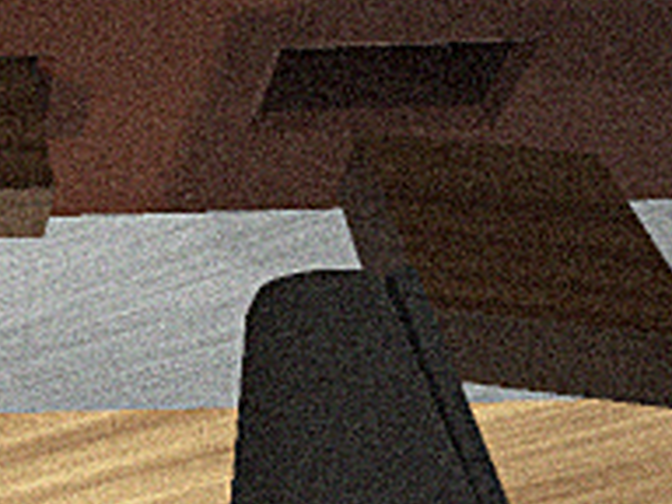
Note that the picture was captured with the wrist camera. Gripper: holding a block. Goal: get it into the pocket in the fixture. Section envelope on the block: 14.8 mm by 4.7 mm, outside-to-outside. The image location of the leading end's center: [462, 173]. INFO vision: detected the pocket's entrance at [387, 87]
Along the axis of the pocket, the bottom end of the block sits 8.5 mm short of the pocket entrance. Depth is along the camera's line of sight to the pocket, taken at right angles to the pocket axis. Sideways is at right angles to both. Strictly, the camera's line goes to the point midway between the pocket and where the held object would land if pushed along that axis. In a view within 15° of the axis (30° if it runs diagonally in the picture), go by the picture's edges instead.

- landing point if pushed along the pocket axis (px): [423, 88]
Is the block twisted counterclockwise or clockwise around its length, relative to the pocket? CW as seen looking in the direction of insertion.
clockwise
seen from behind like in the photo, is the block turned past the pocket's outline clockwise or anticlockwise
clockwise
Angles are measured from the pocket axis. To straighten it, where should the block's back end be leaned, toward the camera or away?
It should be leaned away from the camera.
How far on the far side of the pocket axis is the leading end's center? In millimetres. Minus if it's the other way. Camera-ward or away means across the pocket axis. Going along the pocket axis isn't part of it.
1.7
